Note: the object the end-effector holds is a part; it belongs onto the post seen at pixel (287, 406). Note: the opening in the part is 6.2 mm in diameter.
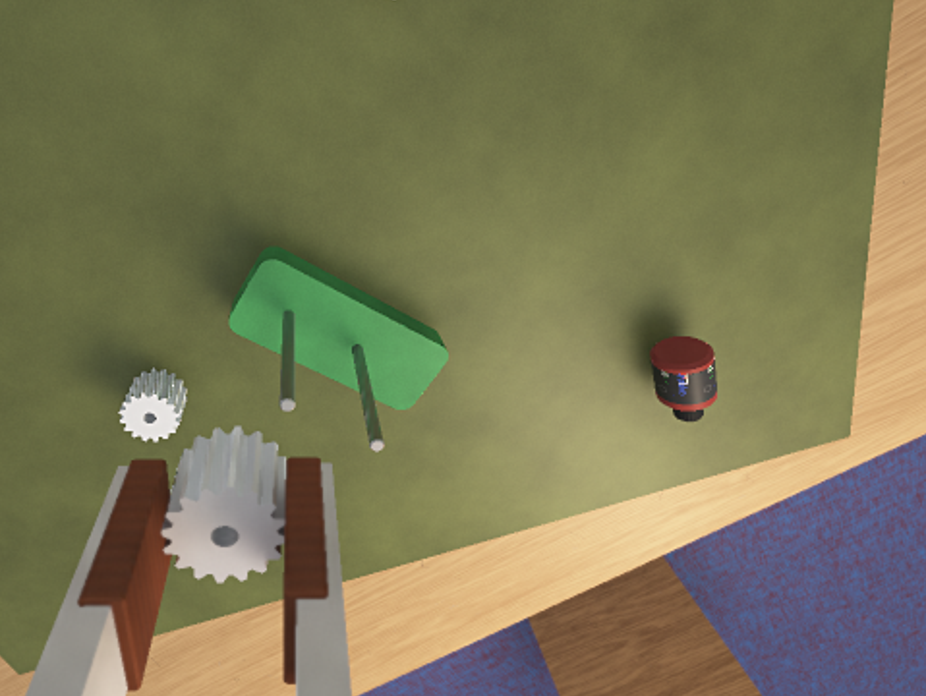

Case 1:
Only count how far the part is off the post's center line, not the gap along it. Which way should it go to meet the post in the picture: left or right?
Right
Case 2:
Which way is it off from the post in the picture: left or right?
Left
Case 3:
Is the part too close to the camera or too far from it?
Too close
